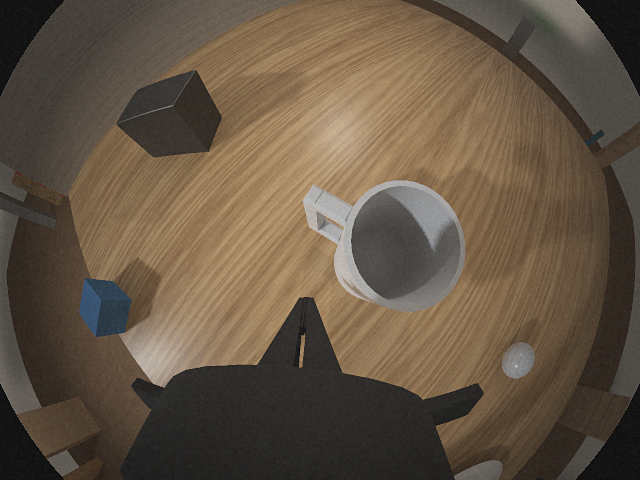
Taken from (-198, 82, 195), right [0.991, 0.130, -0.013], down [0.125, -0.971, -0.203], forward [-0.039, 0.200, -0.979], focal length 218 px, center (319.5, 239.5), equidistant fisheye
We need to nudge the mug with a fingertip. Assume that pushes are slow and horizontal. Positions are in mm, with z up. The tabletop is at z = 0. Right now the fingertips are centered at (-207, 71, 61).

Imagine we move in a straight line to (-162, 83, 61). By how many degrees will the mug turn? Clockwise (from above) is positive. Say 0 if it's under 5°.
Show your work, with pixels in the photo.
The push goes from (306, 300) to (381, 289).
In the photo, it goes mostly right.
The center of mass is at (376, 251). Projected to the push's height, it's at (383, 246).
The push's line passes below the center of mass.
Pushing right, below the center of mass, turns it counterclockwise.
Answer: -23
